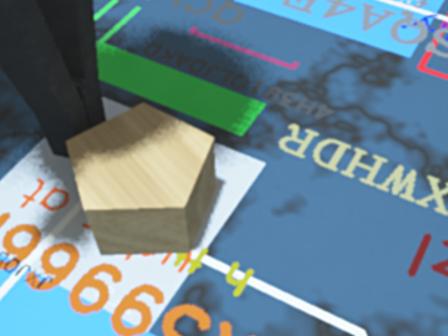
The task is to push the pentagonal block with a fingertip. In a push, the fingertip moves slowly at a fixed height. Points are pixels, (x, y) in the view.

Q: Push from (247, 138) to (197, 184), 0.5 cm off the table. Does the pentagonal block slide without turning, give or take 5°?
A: No.
